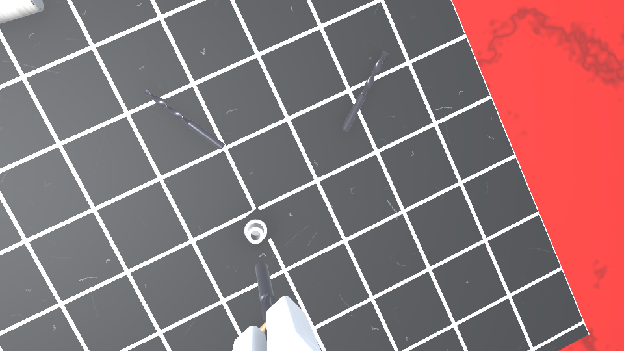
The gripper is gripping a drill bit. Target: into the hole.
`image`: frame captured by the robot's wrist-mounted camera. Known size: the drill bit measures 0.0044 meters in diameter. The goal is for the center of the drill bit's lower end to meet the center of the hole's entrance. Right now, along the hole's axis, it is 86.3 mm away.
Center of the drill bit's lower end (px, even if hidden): (261, 266)
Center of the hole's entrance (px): (255, 235)
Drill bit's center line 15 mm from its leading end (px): (264, 286)
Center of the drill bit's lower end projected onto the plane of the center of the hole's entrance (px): (260, 224)
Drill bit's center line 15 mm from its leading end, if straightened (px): (261, 278)
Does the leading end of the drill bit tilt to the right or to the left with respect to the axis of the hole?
Left
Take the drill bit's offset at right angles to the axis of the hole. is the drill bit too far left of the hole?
no
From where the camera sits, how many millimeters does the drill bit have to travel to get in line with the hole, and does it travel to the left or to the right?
3 mm, to the left
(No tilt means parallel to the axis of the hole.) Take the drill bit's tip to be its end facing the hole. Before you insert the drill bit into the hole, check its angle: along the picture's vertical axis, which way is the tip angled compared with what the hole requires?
Up
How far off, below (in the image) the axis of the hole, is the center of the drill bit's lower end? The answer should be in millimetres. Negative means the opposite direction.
-6
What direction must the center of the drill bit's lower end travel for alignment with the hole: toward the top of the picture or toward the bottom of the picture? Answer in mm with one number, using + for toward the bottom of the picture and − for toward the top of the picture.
6
